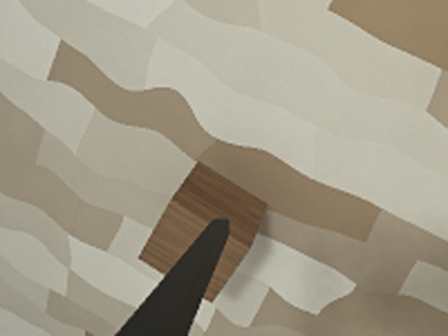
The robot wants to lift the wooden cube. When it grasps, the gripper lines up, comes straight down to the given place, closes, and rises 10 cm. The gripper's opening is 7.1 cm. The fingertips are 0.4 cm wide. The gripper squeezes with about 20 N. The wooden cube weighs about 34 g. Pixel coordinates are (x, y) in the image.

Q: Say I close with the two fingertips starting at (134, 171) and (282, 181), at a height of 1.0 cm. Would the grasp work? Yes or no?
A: No
